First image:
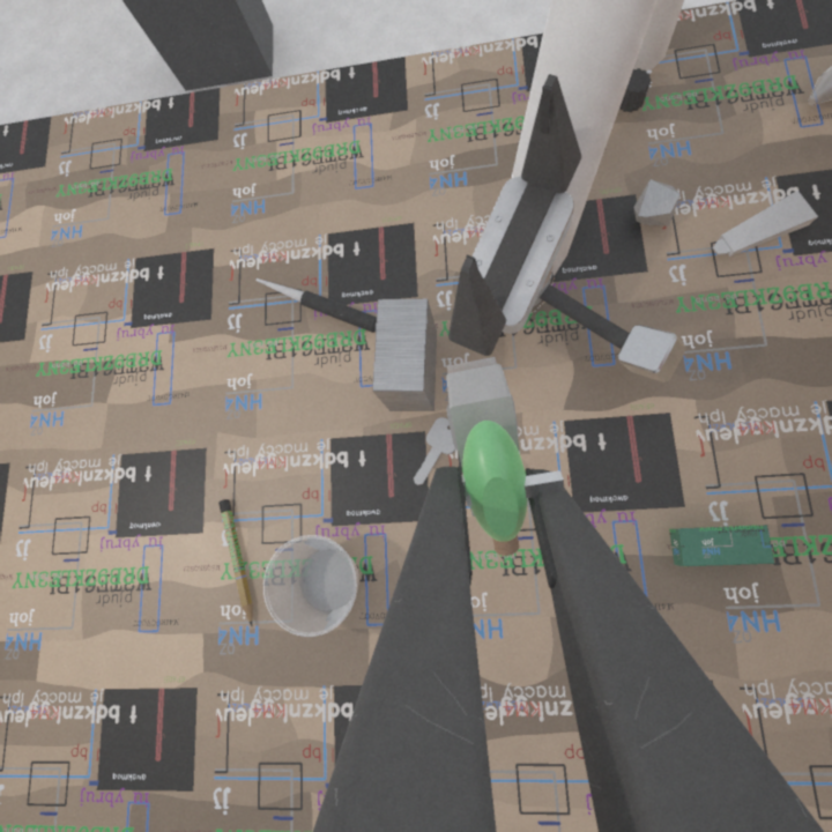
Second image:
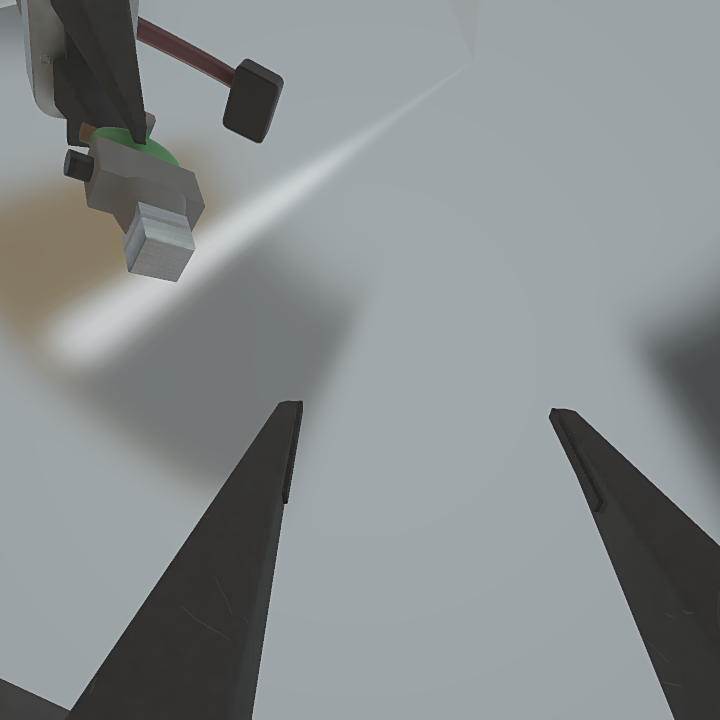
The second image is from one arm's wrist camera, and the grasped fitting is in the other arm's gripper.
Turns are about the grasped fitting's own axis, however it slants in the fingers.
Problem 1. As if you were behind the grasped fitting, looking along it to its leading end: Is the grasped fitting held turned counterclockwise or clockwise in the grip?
Counterclockwise
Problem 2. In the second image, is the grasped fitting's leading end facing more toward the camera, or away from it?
Toward
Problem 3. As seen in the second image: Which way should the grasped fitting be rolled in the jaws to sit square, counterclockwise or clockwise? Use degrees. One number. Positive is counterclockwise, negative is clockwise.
13.9
